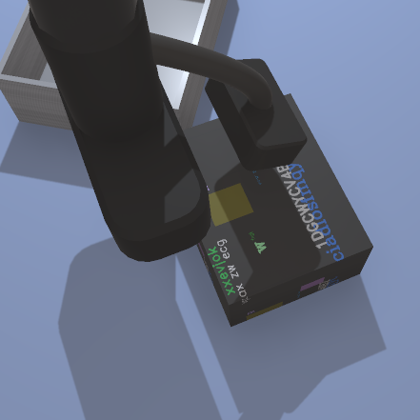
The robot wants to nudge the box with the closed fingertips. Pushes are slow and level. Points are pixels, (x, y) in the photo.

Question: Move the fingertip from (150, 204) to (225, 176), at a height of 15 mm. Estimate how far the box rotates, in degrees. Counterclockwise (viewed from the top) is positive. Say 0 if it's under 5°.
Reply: -23
